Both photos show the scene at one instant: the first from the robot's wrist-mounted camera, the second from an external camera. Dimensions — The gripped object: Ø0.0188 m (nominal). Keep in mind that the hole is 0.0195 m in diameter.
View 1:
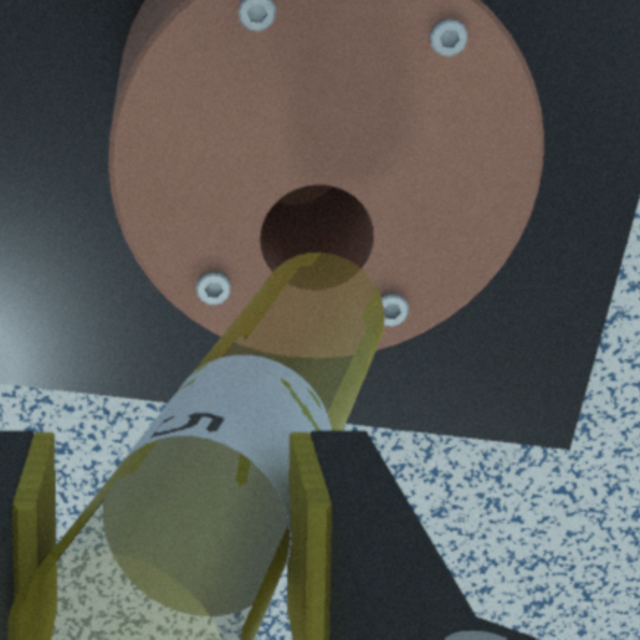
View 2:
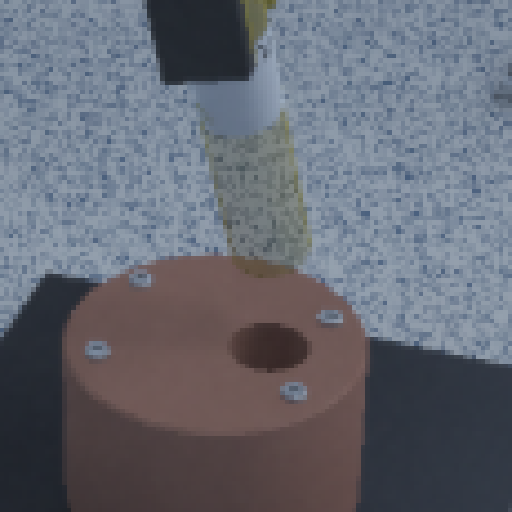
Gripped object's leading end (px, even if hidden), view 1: [322, 312]
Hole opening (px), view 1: [316, 238]
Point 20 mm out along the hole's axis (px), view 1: [330, 286]
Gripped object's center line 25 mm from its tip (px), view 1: [288, 368]
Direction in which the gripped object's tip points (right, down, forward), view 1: [0.28, -0.21, 0.93]
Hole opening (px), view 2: [268, 347]
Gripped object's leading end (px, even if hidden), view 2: [271, 249]
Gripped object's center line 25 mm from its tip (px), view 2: [255, 175]
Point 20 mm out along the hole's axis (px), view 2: [271, 276]
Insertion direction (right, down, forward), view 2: [0.00, 0.84, 0.55]
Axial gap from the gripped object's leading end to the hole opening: 29 mm
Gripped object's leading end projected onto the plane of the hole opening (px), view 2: [267, 352]
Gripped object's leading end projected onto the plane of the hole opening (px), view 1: [303, 238]
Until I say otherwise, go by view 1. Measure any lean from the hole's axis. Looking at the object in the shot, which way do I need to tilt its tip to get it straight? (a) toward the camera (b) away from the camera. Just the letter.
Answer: a
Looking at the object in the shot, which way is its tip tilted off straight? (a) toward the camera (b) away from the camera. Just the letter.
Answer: b
